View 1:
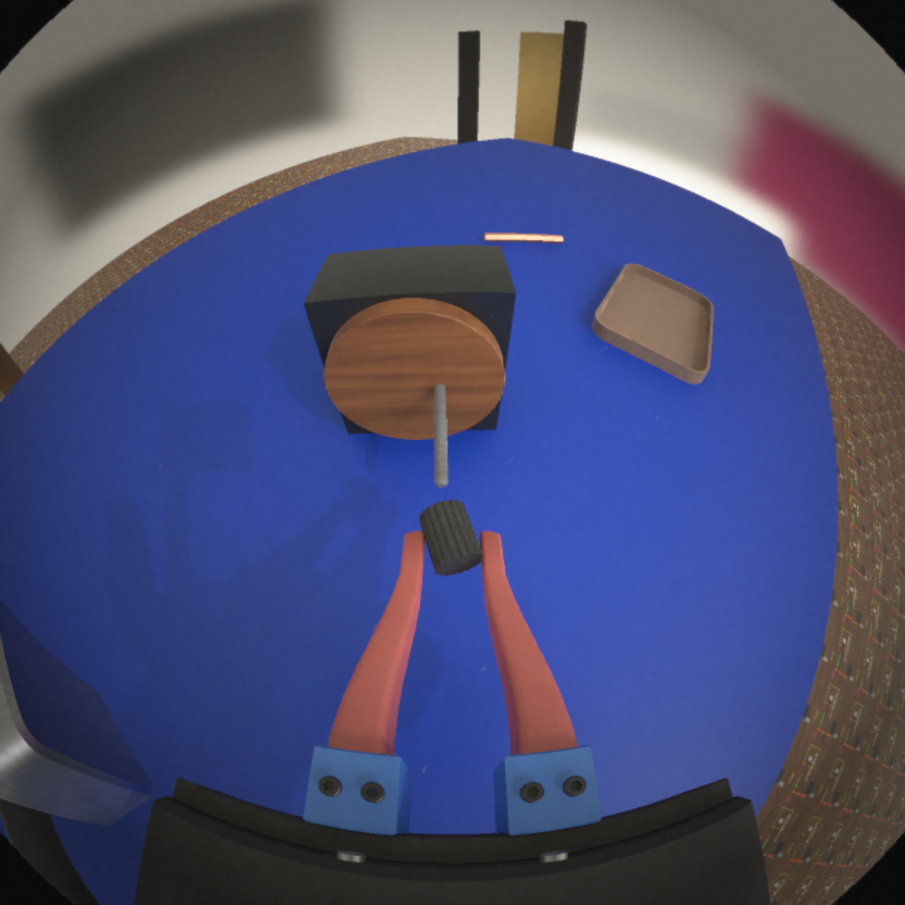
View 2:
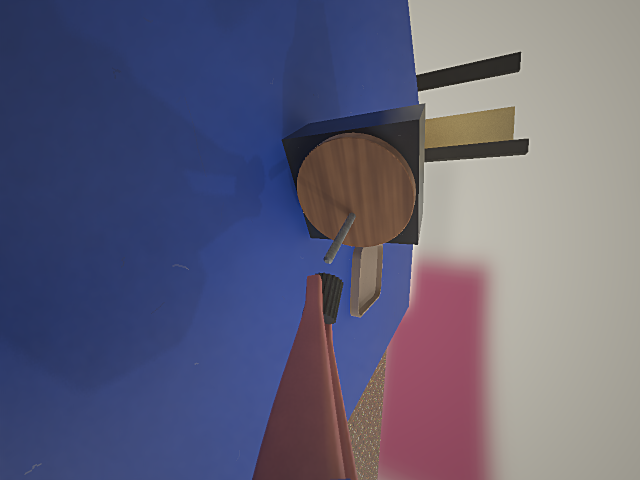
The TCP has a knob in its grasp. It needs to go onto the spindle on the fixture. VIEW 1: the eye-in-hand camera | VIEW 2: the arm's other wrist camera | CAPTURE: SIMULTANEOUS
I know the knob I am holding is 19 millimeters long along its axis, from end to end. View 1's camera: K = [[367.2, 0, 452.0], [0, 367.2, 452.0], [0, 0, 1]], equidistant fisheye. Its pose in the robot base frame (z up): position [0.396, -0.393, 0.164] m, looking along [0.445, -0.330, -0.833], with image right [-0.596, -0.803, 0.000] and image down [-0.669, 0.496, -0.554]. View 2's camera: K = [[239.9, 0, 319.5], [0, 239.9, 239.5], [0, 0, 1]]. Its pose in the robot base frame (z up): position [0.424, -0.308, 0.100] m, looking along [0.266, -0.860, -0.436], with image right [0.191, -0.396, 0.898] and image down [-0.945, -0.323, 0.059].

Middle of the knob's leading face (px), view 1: (441, 513)
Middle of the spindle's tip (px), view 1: (441, 485)
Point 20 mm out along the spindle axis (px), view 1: (442, 537)
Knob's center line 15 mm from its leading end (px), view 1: (455, 552)
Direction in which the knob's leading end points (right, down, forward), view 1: [-0.31, -0.75, 0.59]
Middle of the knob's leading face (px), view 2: (327, 280)
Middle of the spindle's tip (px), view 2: (326, 261)
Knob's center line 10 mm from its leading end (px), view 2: (323, 299)
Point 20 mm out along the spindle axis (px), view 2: (312, 288)
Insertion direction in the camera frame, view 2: [0.38, -0.59, 0.71]
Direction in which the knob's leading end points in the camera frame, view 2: [0.24, -0.79, 0.56]
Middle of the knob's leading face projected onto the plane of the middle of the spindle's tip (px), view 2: (336, 262)
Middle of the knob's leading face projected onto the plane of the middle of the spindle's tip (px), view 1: (441, 477)
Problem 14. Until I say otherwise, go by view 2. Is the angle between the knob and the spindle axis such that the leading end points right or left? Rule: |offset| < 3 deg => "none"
Left
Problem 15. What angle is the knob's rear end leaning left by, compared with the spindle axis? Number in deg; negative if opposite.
-12.1
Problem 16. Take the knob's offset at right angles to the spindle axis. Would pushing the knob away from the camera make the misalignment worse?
No
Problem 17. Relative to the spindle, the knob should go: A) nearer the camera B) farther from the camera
B
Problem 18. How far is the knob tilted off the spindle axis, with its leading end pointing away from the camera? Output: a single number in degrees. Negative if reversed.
-11.5
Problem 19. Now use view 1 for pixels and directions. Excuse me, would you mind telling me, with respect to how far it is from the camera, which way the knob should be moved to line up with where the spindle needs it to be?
Farther from the camera
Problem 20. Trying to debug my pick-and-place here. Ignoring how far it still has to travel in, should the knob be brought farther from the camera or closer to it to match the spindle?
Farther
